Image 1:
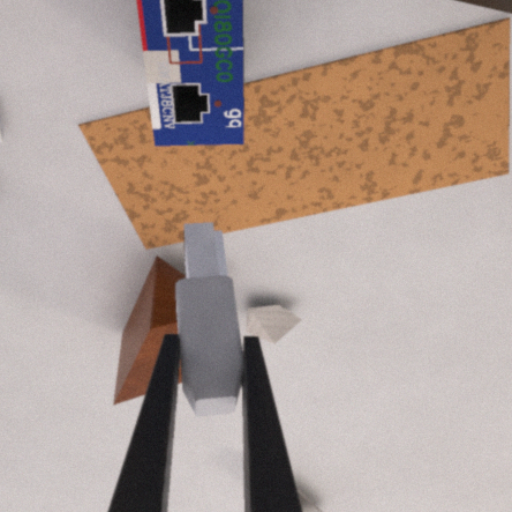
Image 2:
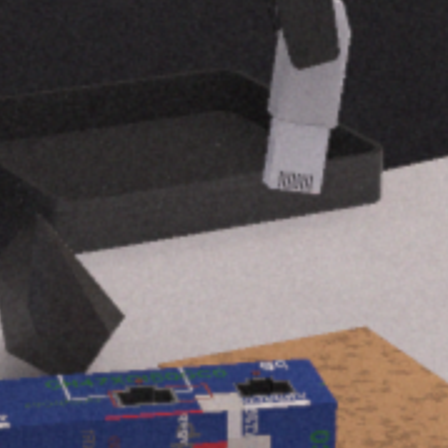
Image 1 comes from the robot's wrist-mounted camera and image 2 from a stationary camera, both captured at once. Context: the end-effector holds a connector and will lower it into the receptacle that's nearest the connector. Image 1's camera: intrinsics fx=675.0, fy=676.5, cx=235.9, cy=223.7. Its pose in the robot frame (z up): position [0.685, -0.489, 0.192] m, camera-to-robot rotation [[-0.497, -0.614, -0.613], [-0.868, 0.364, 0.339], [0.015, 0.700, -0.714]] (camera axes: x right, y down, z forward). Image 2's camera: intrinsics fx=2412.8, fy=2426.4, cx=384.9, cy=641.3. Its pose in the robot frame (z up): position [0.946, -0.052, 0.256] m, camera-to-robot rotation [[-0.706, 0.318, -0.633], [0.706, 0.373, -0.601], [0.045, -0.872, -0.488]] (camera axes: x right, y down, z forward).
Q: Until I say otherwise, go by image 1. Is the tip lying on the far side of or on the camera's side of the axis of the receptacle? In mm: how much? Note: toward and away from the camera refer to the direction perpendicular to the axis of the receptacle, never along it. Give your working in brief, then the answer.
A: Image 1: tip at (198, 237), receptacle at (186, 103)
Image 2: tip at (291, 187), receptacle at (264, 388)
Let g be the gap along the axis, d the offset away from image 1's camera, and s the offset to the right in image 1
s ≈ 4.5 mm
In image 1 it looks 30.5 mm out along the axis: 0.57 g + 0.82 d - 0.02 s = 30.5
In image 2 it looks 44.2 mm out along the axis: 0.92 g + 0.06 d + 0.39 s = 44.2
Solving: g = 45.8 mm, d = 5.5 mm
Answer: Far side, 5.5 mm
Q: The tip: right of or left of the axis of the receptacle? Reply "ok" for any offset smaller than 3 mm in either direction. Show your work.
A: Tip at (198, 237), receptacle at (186, 103)
Gap along the axis ≈ 45.9 mm
Pushed straight in, it lands at (202, 121)
Its miss has a component of 16.2 px right
Scale that way ≈ 3.58 px/mm
Offset = 16.2 / 3.58 = 4.5 mm
Answer: Right
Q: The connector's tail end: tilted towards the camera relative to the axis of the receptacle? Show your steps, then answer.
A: Tip at (198, 237)
30 mm back along its center line: (210, 354)
If it were straight, that would be at (194, 343)
The difference has a component of 12.3 px away from the camera
At about 2.86 px/mm, that's 12.3 / 2.86 = 4.3 mm
Its tail end leans asin(4.3 / 30) = 8° that way, so its tip points towards the camera
Answer: No
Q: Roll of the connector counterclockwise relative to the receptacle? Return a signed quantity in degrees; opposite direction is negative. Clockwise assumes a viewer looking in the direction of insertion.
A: -4
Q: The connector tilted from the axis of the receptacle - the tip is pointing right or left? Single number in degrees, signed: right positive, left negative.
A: -7
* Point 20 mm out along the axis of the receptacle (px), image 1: (183, 148)
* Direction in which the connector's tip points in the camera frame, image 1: [-0.12, -0.80, 0.59]
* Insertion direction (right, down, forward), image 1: [-0.02, -0.70, 0.71]
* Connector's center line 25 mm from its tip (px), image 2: (308, 74)
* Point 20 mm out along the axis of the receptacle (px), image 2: (266, 306)
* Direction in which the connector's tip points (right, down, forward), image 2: [-0.16, 0.92, 0.36]
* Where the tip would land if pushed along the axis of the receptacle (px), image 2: (286, 380)
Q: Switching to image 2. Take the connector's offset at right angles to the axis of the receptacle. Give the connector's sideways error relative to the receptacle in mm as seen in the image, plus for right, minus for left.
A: +4.8 mm
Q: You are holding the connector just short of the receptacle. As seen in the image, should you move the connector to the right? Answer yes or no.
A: No
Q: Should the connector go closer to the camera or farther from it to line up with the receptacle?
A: Closer
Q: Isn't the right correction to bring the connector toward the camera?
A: Yes
